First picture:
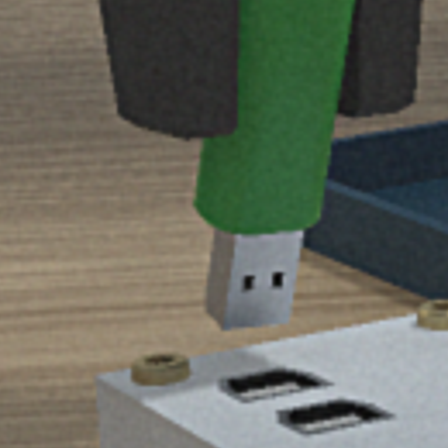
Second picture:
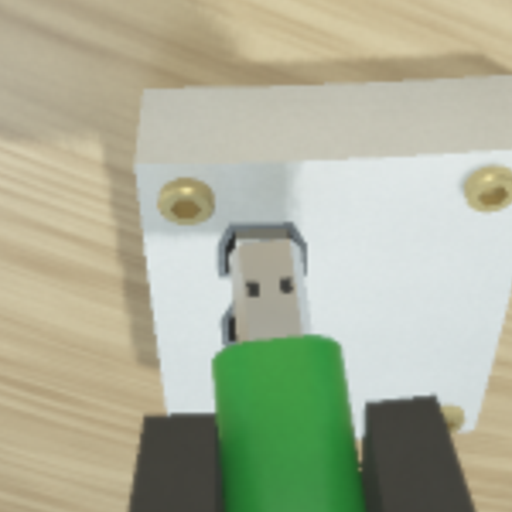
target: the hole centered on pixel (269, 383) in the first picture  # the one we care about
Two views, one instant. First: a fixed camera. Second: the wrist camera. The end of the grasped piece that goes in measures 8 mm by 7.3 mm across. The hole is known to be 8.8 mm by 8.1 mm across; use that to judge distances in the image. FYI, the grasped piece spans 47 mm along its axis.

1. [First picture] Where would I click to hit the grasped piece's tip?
(241, 312)
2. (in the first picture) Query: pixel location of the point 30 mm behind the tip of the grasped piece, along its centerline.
(279, 61)
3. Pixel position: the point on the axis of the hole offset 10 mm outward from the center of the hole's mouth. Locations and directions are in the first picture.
(263, 293)
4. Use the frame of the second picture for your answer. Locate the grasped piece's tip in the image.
(264, 253)
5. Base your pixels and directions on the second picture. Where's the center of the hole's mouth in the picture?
(261, 250)
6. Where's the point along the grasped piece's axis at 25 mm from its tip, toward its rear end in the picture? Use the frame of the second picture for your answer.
(289, 467)
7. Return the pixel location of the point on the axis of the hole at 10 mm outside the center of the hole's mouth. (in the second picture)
(262, 315)
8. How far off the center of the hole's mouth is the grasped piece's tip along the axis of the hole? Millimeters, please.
6 mm
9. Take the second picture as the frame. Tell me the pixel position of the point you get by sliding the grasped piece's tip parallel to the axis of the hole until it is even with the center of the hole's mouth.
(263, 212)
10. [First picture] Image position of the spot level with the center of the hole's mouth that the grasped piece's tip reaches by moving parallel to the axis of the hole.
(245, 369)
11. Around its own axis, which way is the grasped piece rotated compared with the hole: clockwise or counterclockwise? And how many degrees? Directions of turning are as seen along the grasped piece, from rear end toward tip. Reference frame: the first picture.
Counterclockwise, 2°
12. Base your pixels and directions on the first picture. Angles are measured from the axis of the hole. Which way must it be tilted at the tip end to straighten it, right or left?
right
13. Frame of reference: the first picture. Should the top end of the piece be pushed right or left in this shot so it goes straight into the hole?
Left.
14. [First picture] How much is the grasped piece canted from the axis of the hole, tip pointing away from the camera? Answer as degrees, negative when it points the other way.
13
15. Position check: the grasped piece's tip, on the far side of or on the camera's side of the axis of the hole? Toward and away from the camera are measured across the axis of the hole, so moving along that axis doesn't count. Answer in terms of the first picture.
Far side
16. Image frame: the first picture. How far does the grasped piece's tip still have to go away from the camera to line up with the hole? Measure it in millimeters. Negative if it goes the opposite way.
-7
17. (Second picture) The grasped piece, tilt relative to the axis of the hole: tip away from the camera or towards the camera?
Towards
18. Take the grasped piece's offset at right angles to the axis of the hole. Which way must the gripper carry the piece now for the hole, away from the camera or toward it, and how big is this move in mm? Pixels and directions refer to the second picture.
Away from the camera, 7 mm.
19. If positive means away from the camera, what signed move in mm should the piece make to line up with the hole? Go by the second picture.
+7 mm
